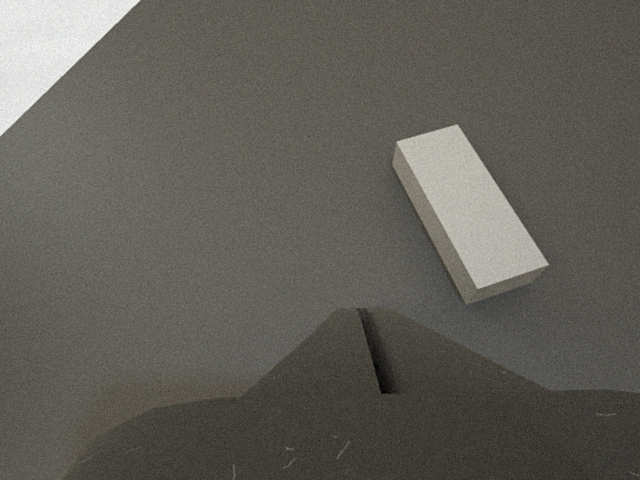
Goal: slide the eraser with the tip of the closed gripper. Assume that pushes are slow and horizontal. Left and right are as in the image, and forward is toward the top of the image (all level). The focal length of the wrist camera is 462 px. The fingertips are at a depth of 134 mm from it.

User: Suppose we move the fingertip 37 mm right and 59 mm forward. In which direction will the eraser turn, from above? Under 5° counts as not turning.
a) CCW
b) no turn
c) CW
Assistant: c

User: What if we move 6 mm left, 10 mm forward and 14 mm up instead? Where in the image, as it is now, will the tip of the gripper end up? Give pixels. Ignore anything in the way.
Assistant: (341, 279)

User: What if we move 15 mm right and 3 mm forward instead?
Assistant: (413, 318)
